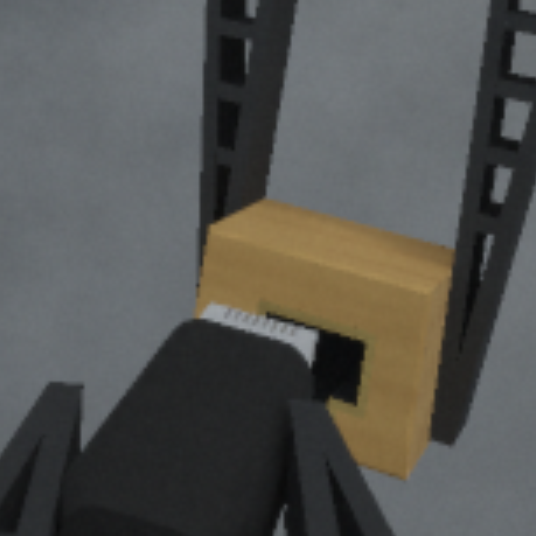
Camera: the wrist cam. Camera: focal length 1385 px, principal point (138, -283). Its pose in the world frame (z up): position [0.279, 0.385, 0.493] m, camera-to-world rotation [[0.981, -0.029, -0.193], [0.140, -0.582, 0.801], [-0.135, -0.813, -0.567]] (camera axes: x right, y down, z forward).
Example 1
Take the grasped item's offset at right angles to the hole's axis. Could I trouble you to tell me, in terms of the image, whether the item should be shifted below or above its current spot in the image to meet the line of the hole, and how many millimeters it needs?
Below, 5.2 mm

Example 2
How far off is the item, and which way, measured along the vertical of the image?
5.2 mm toward the top
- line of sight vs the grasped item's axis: 18°
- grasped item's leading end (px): (258, 348)

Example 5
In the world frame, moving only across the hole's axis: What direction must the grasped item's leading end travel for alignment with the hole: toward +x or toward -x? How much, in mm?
0.6 mm +x
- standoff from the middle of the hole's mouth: 18.1 mm

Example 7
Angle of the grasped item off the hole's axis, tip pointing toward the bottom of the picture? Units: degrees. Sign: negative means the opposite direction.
-2
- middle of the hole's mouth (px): (310, 357)
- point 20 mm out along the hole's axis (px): (258, 406)

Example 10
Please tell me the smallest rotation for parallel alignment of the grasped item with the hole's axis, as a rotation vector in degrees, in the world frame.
[-2, -6, -6]

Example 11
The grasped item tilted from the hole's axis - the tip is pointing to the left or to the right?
left

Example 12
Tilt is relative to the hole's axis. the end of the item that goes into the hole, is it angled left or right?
left
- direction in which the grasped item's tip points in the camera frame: [0.24, 0.14, 0.96]
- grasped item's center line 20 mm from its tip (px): (224, 412)
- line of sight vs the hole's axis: 21°
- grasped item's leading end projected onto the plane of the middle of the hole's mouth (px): (305, 310)

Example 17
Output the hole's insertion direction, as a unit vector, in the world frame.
[0.20, 0.68, -0.70]
